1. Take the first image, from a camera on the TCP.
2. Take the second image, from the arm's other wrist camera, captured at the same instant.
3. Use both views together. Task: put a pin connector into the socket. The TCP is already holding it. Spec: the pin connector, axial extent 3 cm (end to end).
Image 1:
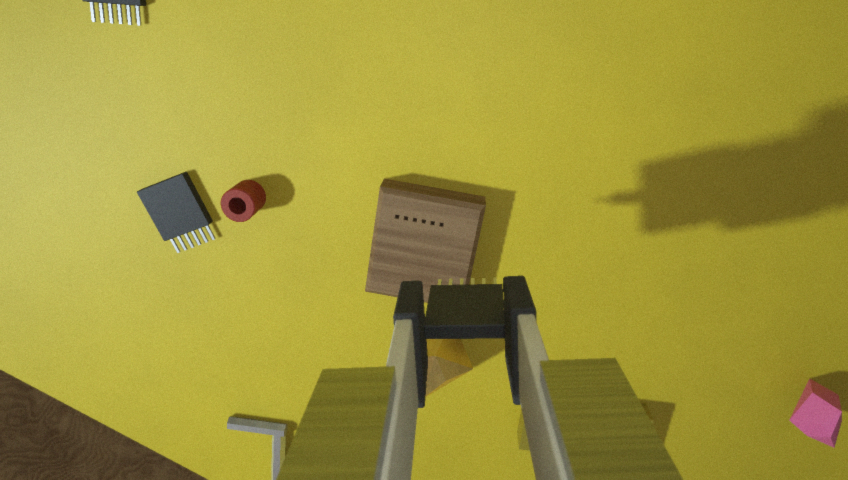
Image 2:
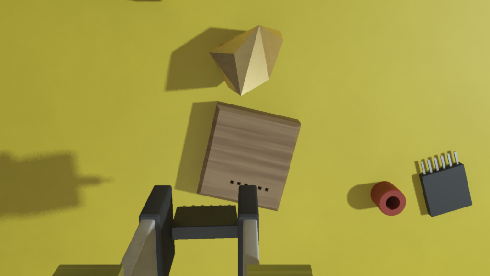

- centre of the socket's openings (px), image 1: [419, 220]
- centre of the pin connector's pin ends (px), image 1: [467, 279]
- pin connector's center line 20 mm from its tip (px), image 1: [465, 312]
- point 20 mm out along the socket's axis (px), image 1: [415, 238]
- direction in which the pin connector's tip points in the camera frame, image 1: [0.10, -0.42, 0.90]
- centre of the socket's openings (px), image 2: [249, 185]
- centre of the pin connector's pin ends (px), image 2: [206, 206]
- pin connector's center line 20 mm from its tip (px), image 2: [205, 222]
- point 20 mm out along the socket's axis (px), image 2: [250, 199]
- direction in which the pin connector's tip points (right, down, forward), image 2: [-0.06, -0.14, 0.99]
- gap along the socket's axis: 43 mm
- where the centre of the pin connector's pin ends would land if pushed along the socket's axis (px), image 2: [211, 174]
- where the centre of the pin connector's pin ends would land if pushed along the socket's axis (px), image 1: [467, 233]

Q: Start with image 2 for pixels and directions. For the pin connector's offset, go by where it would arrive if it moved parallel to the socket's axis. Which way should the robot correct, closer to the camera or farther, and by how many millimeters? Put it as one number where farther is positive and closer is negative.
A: +6 mm

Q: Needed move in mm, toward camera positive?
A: -6 mm

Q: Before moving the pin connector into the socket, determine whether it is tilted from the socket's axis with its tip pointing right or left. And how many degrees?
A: 1.8° left

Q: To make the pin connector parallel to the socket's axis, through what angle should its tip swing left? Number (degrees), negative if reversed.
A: -1.8

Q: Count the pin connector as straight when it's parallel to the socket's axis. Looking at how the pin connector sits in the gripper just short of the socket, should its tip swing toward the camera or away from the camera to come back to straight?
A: Its tip should swing 4.0° toward the camera.

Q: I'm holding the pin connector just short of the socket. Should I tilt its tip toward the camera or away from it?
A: Toward the camera.

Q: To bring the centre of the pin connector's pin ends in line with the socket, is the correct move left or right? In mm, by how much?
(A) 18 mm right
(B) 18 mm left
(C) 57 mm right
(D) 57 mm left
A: A

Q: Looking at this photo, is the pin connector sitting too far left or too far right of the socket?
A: It's sitting too far left.

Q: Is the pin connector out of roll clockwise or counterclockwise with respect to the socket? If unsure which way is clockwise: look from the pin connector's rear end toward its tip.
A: counterclockwise

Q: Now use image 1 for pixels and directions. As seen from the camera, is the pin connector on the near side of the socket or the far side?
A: far
